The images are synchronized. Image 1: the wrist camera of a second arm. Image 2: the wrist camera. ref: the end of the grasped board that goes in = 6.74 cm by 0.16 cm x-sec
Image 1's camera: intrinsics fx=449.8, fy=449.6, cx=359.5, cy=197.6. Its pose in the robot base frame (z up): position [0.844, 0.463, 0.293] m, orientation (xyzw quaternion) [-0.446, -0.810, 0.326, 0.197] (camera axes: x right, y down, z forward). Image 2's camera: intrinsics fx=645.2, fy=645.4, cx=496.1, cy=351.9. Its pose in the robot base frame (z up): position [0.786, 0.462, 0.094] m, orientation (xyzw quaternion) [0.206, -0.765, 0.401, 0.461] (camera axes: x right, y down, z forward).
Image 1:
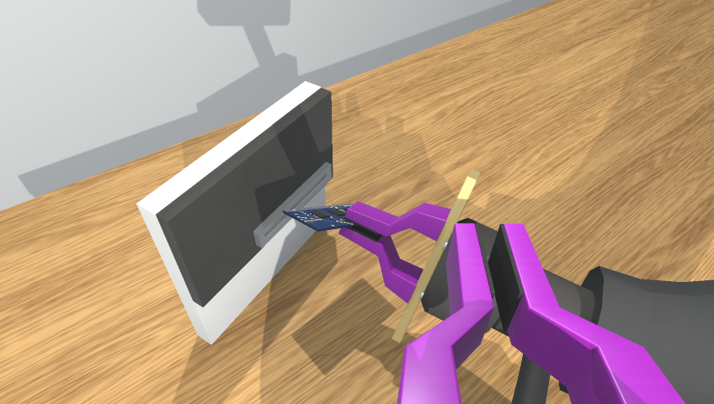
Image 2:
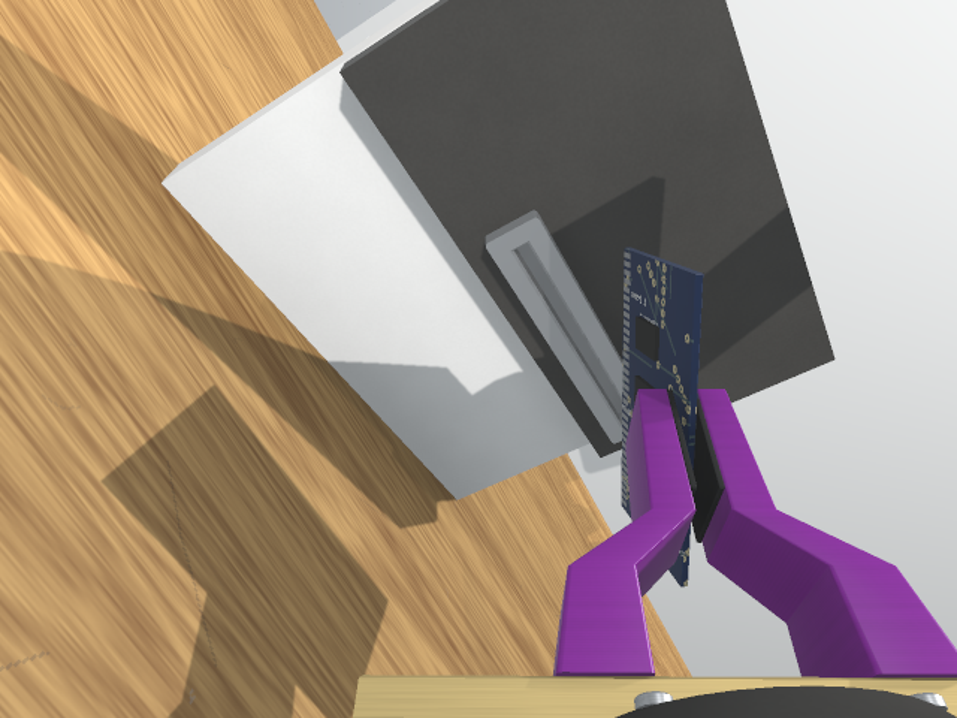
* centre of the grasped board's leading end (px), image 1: (324, 206)
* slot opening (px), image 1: (298, 203)
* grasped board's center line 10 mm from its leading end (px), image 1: (334, 211)
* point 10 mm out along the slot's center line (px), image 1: (310, 209)
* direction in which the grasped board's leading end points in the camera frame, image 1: [-0.69, -0.29, 0.66]
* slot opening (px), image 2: (580, 345)
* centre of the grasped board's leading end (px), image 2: (625, 384)
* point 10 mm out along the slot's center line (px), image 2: (586, 367)
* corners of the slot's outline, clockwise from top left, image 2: (513, 251), (528, 244), (634, 421), (622, 426)
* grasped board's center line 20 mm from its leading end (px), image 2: (660, 415)
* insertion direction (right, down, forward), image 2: [-0.05, -0.59, 0.80]
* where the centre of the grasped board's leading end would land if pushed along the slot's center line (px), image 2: (608, 334)
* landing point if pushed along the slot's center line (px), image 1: (298, 194)

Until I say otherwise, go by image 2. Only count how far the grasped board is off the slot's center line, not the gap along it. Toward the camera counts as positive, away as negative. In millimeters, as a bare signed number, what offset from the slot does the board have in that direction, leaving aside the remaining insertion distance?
0.8

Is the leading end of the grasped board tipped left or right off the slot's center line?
left

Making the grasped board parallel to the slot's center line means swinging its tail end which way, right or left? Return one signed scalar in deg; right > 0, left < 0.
-13.7

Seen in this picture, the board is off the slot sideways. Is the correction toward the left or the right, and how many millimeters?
Toward the left, 8.2 mm

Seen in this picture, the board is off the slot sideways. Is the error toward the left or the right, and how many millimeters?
Toward the right, 8.2 mm

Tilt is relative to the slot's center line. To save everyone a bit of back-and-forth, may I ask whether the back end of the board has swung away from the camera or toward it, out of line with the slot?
Toward

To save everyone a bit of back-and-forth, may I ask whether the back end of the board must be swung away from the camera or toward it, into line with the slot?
Away

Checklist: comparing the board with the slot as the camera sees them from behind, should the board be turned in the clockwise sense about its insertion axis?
No

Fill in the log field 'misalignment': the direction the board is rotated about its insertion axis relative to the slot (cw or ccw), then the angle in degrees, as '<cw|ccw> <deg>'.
cw 29.0

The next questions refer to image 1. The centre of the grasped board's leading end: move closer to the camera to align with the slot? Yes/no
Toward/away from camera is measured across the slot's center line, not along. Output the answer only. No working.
no
